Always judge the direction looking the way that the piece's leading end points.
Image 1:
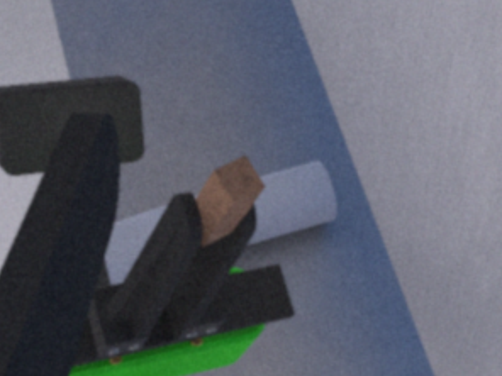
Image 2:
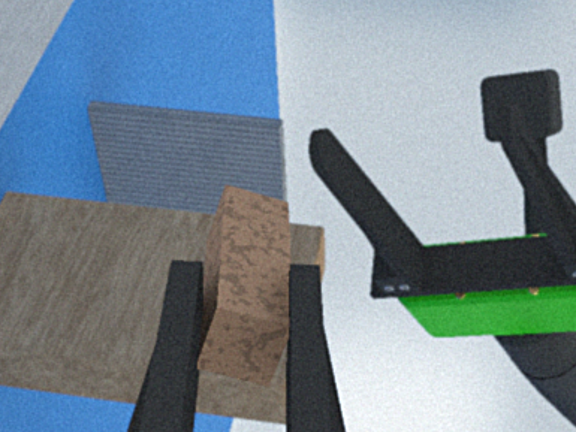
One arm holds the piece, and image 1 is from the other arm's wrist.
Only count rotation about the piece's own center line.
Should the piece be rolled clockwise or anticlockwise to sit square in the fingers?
Anticlockwise
